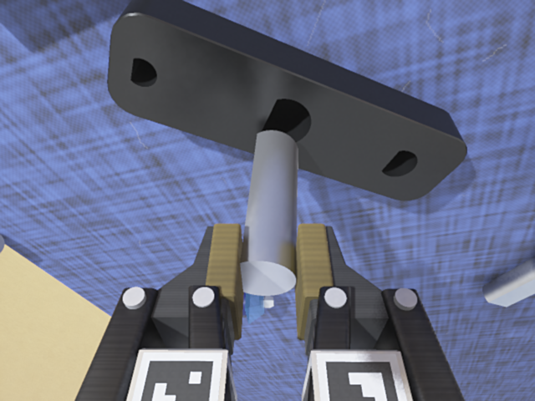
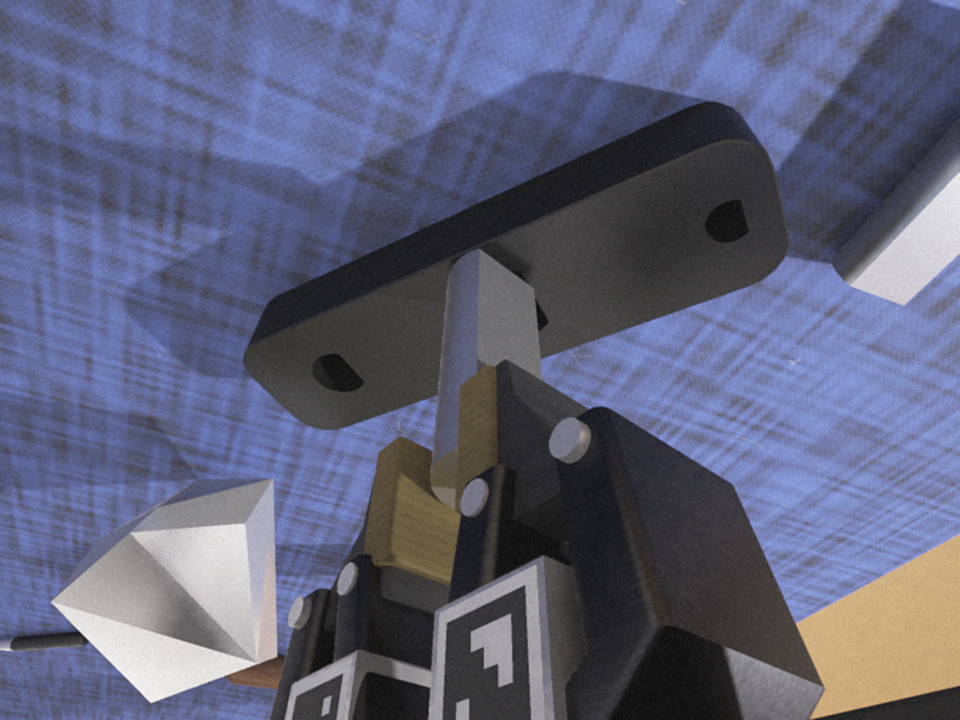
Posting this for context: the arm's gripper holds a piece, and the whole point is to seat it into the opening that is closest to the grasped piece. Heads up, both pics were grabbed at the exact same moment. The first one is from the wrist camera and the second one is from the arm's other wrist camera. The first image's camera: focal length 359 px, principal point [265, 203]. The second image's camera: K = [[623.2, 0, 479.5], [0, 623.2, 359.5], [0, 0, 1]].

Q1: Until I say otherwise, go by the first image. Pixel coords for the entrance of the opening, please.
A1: [283, 123]
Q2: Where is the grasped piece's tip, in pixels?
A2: [272, 151]
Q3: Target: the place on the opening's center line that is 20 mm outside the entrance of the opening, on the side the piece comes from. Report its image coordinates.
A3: [283, 161]
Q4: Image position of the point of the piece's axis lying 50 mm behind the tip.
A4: [261, 270]
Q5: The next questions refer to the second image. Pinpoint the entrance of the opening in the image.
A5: [511, 306]
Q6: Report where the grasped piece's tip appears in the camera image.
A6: [490, 285]
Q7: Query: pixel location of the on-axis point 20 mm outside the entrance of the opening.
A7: [512, 366]
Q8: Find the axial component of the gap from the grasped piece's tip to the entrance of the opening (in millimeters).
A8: 4.1 mm
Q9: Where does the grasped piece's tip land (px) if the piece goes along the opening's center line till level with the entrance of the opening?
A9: [491, 274]
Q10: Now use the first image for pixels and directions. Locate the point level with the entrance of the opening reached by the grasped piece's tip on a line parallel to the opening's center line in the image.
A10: [272, 144]
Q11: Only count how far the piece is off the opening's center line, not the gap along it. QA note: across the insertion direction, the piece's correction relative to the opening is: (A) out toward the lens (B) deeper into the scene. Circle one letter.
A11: A
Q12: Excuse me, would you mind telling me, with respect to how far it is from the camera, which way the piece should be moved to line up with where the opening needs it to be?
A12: Nearer the camera
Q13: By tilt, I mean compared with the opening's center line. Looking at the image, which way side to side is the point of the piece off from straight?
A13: Right
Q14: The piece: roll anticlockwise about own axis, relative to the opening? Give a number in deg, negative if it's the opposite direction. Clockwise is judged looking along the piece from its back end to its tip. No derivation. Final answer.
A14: 22
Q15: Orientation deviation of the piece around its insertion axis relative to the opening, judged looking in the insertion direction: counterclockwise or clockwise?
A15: counterclockwise
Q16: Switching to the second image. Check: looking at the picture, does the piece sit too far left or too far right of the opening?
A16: Too far left
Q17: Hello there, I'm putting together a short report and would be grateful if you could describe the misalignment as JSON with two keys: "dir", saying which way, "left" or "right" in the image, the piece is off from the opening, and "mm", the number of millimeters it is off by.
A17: {"dir": "left", "mm": 4.7}
